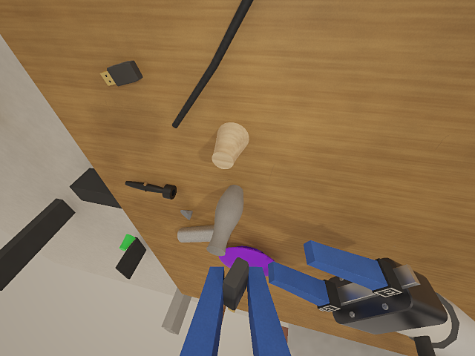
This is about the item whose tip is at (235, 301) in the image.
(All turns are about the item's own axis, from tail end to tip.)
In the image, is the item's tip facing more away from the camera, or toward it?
away
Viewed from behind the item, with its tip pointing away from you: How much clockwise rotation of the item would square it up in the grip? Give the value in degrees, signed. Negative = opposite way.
-28
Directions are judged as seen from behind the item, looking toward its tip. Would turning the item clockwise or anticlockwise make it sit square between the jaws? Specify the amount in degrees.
28 deg anticlockwise
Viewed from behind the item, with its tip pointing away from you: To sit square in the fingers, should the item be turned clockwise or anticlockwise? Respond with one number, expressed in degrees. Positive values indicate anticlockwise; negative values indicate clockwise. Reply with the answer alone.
28
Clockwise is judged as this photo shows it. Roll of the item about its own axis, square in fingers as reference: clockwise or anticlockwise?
clockwise
